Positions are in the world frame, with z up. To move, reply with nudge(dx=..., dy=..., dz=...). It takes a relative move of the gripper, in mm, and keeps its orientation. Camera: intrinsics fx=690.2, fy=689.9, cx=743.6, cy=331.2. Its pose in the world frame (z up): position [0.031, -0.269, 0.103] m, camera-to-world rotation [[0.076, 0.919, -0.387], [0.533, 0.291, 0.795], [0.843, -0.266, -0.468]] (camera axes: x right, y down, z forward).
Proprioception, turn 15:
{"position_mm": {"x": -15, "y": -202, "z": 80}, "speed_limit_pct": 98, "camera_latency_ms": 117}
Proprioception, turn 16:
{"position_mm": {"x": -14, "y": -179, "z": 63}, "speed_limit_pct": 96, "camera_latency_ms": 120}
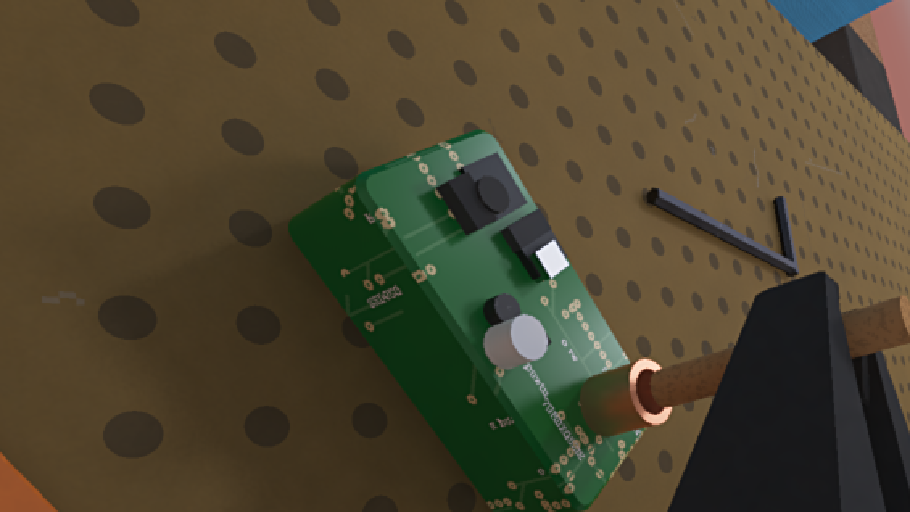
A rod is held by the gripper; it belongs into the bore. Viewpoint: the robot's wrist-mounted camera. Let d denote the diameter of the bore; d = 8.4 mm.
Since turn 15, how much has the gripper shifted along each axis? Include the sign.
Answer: {"x": 1, "y": 23, "z": -17}
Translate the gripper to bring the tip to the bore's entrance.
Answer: nudge(dx=0, dy=1, dz=-3)
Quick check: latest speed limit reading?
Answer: 96%
